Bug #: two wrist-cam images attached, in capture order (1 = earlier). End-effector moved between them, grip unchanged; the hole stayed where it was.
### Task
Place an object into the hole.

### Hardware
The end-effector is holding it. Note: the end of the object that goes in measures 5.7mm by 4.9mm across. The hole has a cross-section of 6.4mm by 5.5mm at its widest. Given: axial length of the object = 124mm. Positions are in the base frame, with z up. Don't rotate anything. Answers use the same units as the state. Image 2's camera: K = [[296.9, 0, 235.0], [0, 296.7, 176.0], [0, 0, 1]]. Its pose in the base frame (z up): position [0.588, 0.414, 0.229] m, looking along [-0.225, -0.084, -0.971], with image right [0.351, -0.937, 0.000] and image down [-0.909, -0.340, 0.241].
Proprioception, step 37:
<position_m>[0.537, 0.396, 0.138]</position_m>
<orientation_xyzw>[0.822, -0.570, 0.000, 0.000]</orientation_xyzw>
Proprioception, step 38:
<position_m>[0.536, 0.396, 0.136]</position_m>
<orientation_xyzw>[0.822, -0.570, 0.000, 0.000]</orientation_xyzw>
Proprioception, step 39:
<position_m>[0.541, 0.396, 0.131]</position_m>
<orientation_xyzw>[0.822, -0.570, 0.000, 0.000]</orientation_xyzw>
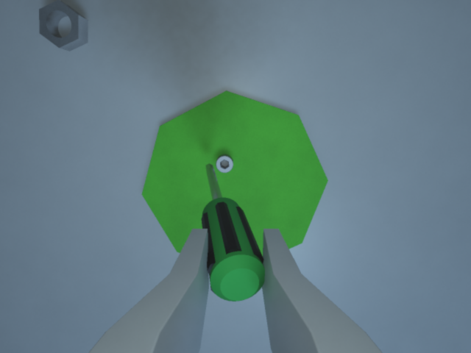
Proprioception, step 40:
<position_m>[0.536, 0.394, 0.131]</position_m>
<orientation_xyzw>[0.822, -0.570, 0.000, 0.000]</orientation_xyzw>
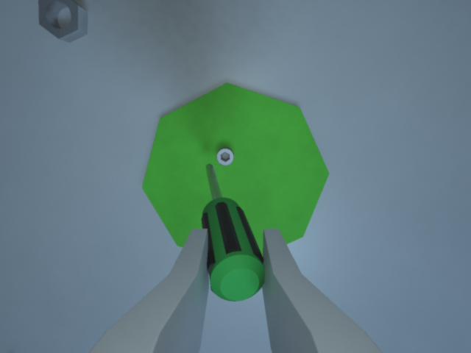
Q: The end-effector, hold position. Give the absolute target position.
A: [0.536, 0.394, 0.131]
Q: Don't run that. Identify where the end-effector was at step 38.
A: [0.536, 0.396, 0.136]
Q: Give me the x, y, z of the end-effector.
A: [0.536, 0.394, 0.131]
